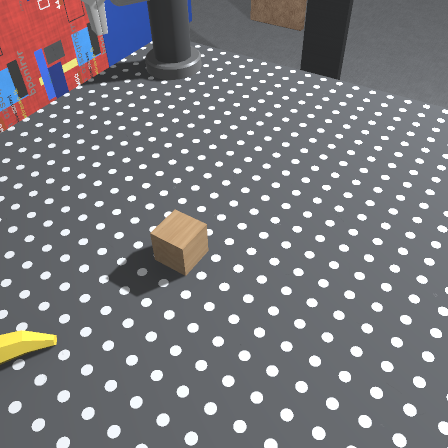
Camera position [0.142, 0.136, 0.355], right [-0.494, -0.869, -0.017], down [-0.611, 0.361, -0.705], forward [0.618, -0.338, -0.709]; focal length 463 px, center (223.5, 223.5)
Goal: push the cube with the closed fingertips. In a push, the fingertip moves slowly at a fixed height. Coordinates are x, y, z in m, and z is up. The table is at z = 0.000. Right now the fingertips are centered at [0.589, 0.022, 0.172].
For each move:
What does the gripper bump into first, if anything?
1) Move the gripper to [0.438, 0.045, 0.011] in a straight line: The cube
